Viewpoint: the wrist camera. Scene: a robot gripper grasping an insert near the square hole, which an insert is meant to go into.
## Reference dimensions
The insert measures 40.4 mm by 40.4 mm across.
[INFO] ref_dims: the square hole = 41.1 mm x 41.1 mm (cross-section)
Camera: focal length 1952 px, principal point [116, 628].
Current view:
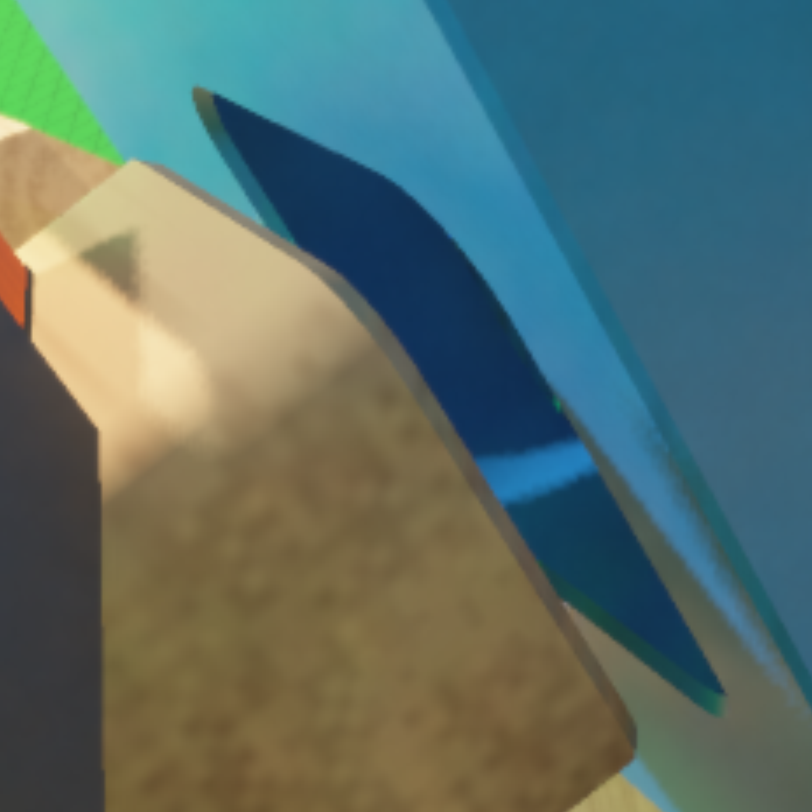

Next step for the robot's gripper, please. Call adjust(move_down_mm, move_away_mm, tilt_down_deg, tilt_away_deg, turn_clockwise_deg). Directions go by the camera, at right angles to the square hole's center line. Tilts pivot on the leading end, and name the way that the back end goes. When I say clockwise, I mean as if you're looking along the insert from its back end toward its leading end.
adjust(0.1, 0.0, 0, 0, 0)
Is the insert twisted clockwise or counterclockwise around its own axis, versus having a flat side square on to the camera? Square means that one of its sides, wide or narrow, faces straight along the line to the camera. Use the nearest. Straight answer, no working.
Clockwise
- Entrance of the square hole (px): [446, 392]
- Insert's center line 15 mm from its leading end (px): [204, 581]
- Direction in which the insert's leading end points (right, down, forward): [0.79, -0.62, -0.01]
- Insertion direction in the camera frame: [0.79, -0.62, -0.01]
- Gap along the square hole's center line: 5 mm
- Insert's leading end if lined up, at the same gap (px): [386, 439]
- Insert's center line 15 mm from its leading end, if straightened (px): [203, 581]
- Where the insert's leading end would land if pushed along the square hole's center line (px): [445, 391]
